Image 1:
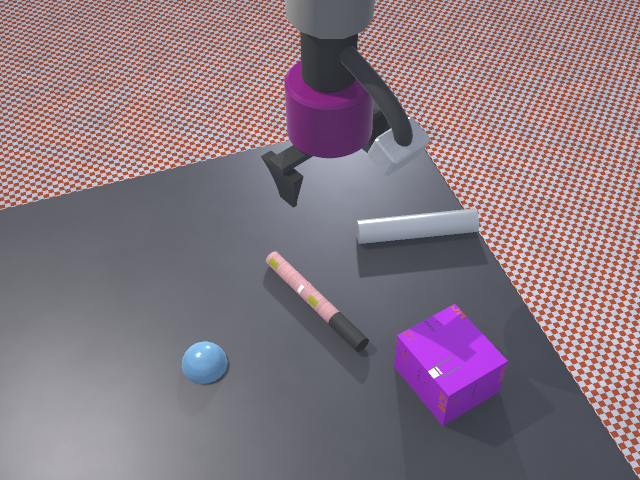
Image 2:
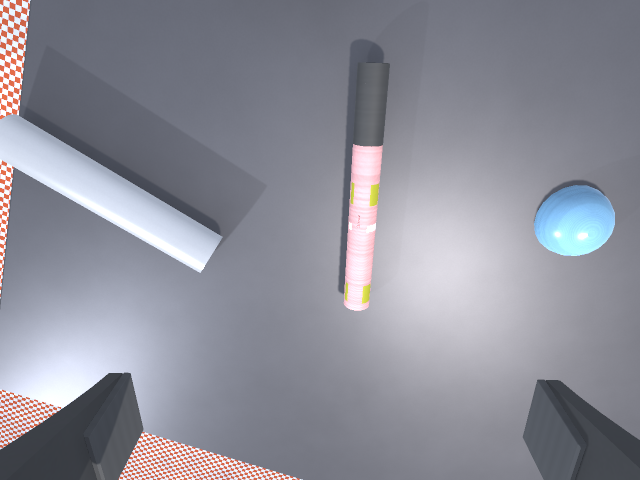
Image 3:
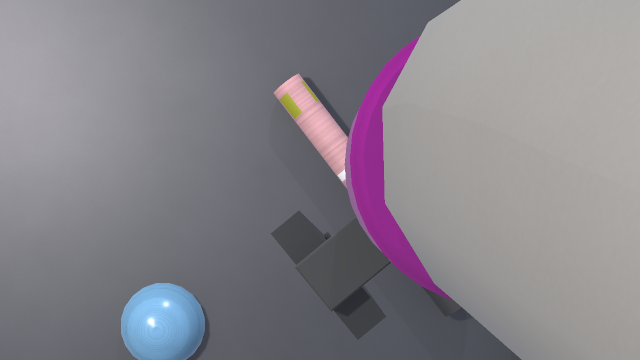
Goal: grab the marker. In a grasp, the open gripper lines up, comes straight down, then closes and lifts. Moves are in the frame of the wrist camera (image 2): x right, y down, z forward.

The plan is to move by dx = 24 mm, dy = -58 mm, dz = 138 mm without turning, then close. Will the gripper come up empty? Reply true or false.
true

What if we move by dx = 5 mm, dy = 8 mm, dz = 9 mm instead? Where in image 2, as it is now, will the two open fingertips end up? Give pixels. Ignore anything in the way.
(173, 418) and (529, 426)

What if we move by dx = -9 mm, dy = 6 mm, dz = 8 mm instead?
(113, 413) and (471, 420)

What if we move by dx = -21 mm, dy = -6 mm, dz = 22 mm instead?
(95, 349) and (409, 354)

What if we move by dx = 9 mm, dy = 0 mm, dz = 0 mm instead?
(179, 401) and (571, 408)

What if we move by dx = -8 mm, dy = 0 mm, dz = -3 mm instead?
(94, 405) and (495, 413)

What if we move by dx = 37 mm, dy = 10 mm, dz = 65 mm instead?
(310, 362) and (541, 365)

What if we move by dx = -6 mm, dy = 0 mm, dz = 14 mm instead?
(138, 380) and (477, 386)
